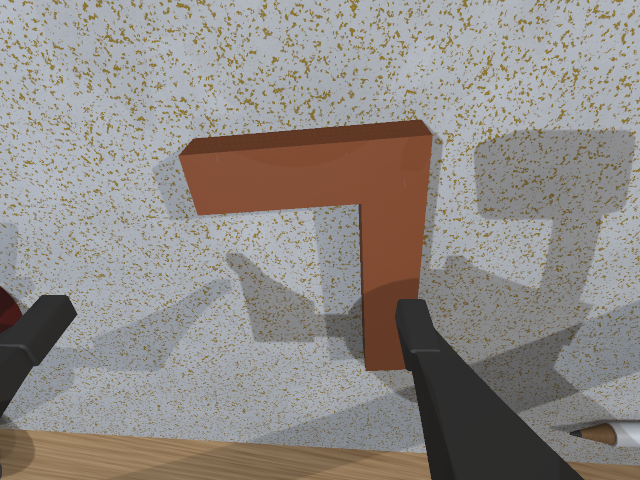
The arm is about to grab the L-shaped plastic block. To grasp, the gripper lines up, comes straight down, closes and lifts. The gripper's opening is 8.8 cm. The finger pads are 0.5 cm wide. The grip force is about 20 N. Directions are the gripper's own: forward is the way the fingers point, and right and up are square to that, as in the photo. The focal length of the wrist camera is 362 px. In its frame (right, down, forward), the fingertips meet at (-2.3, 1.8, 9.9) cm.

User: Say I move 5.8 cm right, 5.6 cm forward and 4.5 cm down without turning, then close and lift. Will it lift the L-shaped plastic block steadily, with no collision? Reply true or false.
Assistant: true
